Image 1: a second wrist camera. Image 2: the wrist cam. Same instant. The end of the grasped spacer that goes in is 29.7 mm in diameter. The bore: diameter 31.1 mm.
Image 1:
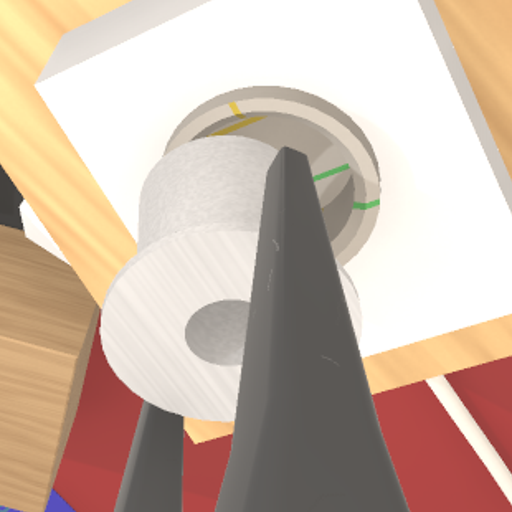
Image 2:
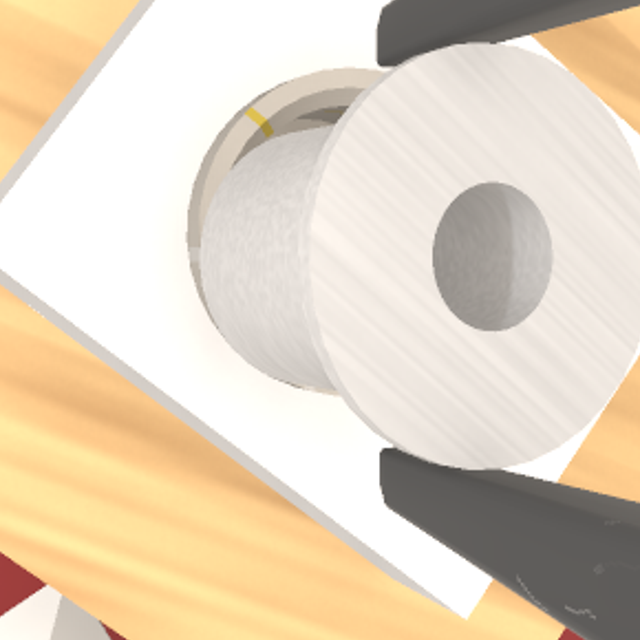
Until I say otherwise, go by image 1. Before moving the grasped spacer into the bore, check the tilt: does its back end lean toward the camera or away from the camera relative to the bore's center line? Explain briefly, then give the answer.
Leading end at (222, 206)
30 mm back along its center line: (229, 320)
If it were straight, that would be at (201, 309)
The difference has a component of 7.5 px away from the camera
At about 5.01 px/mm, that's 7.5 / 5.01 = 1.5 mm
Its back end leans asin(1.5 / 30) = 3° that way, so its leading end points toward the camera
Answer: Away
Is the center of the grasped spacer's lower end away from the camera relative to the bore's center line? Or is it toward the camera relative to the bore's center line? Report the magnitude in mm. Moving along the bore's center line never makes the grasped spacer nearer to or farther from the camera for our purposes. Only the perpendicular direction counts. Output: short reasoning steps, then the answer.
Image 1: leading end at (222, 206), bore at (266, 199)
Image 2: leading end at (313, 258), bore at (356, 232)
Let g be the gap along the axis, d the offset away from image 1's camera, and s the offset to the right in image 1
s ≈ -7.3 mm
In image 1 it looks 2.3 mm out along the axis: 0.53 g + 0.84 d + 0.03 s = 2.3
In image 2 it looks 2.7 mm across the axis (down is positive): 0.97 d - 0.24 s = 2.7
Solving: g = 3.2 mm, d = 1.0 mm
Answer: 1.0 mm away
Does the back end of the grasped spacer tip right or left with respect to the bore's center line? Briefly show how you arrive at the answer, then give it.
Leading end at (222, 206)
30 mm back along its center line: (229, 320)
If it were straight, that would be at (201, 309)
The difference has a component of 29.8 px right
At about 6.46 px/mm, that's 29.8 / 6.46 = 4.6 mm
Its back end leans asin(4.6 / 30) = 9° that way, so its leading end points left
Answer: Right
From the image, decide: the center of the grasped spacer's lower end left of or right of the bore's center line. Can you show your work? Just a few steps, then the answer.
Leading end at (222, 206), bore at (266, 199)
Gap along the axis ≈ 3.2 mm
Pushed straight in, it lands at (224, 196)
Its miss has a component of 41.1 px left
Scale that way ≈ 5.6 px/mm
Offset = 41.1 / 5.6 = 7.3 mm
Answer: Left
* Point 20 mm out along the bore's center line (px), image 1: (256, 263)
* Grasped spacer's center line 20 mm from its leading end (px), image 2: (413, 257)
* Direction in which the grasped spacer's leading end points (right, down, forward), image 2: [-0.42, -0.02, 0.91]
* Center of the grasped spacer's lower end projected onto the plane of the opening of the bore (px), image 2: (304, 258)
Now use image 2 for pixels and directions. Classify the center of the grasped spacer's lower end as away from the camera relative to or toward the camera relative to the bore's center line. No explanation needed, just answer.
Toward
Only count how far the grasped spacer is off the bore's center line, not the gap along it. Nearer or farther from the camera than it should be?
nearer
